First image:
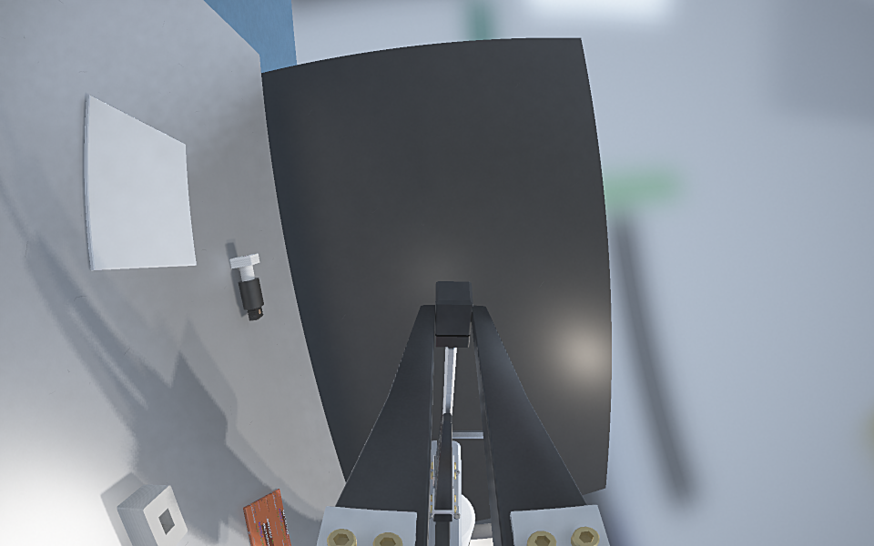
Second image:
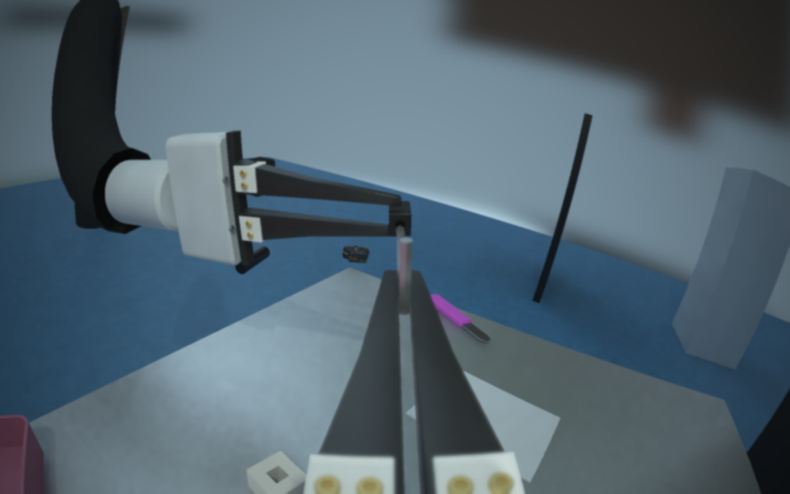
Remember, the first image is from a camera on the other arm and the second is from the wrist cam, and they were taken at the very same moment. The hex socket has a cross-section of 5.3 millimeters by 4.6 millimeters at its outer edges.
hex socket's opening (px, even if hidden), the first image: (452, 336)
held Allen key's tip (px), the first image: (451, 345)
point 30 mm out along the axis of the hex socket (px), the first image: (449, 381)
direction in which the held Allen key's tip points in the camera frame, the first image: [0.01, -0.78, -0.63]
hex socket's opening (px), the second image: (399, 225)
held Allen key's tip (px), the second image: (400, 229)
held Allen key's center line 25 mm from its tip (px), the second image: (401, 249)
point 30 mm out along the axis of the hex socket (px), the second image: (401, 248)
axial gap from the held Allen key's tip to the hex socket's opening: 5.5 mm
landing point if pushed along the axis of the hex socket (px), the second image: (399, 225)
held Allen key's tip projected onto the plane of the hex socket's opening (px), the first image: (451, 336)

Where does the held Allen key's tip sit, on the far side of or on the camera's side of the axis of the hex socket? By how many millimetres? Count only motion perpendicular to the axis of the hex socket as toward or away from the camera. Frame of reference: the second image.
0.1 mm to the far side

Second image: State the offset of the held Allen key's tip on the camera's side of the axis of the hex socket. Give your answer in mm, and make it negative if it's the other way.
-0.1

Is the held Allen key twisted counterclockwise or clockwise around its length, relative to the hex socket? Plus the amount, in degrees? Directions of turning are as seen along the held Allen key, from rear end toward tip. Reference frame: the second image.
Can't tell exactly from this view: somewhere between 3 degrees clockwise and 25 degrees counterclockwise. A closer look or another angle would help.

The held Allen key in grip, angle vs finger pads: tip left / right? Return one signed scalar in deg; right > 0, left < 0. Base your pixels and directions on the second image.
0
